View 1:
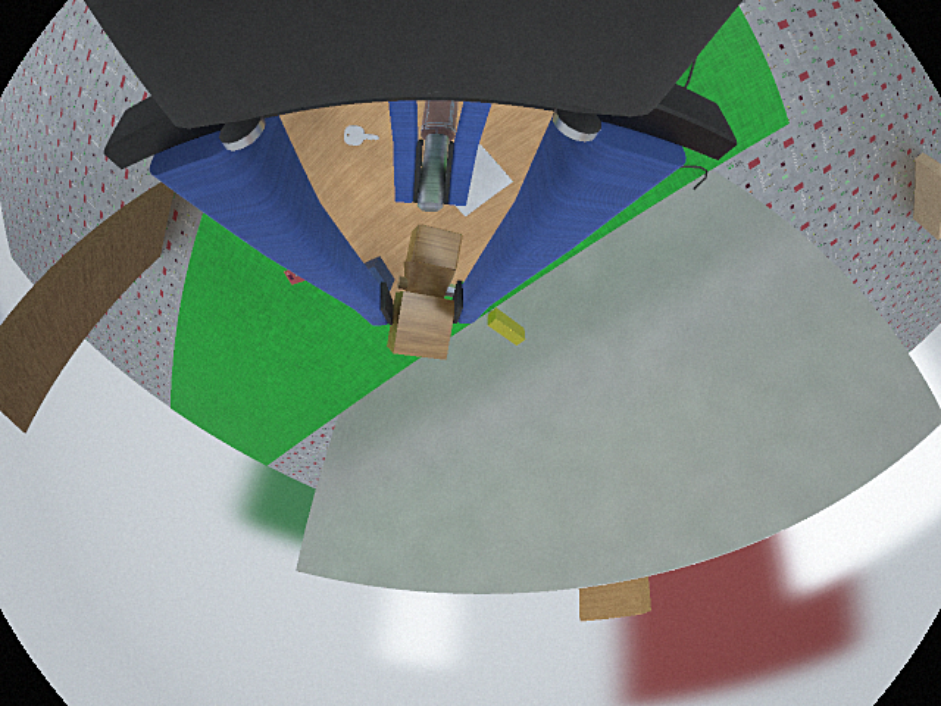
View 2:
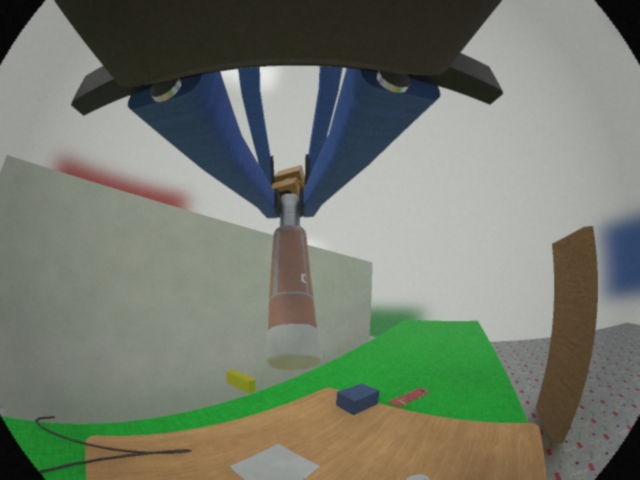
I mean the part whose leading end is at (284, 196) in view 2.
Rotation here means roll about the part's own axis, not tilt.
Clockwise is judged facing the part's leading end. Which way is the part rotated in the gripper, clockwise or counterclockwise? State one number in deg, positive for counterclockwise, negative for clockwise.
14
